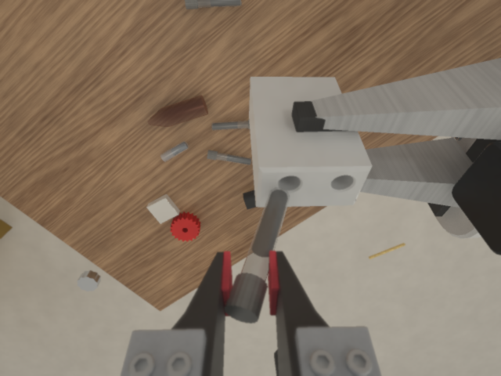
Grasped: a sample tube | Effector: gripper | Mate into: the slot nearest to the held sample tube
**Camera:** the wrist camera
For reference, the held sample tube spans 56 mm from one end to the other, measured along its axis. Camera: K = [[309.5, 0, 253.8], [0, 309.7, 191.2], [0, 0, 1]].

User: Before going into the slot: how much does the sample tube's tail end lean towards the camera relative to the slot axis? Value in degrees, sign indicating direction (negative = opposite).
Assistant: 9

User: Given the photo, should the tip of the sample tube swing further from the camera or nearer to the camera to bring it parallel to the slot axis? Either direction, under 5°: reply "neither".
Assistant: nearer

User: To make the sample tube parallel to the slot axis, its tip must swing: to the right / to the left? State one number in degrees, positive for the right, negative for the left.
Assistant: -18

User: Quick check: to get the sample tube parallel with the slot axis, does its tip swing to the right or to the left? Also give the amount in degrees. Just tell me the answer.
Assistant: 18° left

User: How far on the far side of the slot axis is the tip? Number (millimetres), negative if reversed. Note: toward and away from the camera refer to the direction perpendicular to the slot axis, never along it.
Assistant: 1.8

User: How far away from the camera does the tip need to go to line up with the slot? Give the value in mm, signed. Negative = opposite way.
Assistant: -1.8

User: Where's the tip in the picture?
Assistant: (280,194)

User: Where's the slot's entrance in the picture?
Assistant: (289,184)

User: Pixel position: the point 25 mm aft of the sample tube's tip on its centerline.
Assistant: (265,238)

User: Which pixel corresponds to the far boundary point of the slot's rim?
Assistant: (290,191)

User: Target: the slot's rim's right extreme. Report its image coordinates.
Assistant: (300,183)

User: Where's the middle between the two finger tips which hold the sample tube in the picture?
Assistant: (250,264)

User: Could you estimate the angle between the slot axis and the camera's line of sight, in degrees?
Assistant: 50

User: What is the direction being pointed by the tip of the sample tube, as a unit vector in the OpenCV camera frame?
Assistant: [0.28, -0.68, 0.68]

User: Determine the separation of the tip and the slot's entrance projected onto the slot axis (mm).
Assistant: 2.9

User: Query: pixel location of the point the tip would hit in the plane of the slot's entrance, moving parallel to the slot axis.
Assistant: (279,189)
